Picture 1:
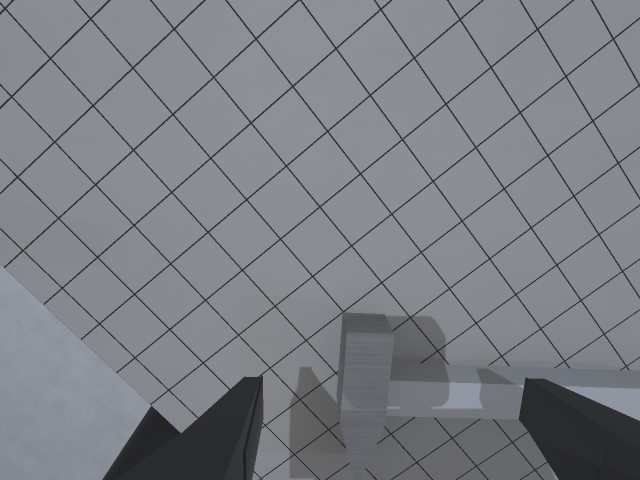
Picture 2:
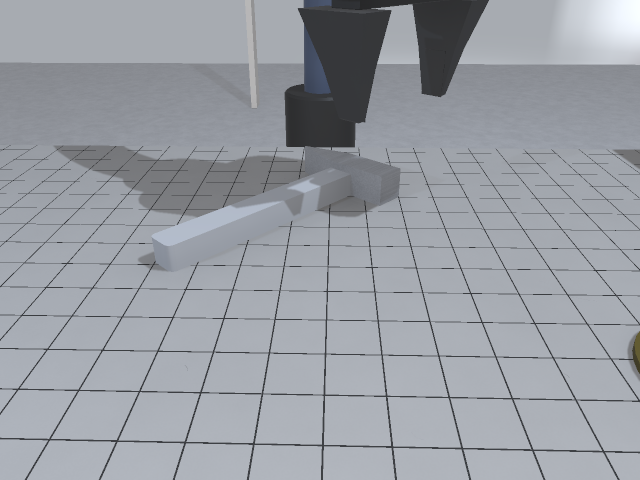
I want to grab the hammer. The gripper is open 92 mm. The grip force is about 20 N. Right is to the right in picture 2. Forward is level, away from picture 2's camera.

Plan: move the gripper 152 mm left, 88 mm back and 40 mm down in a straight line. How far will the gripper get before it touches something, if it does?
All the way
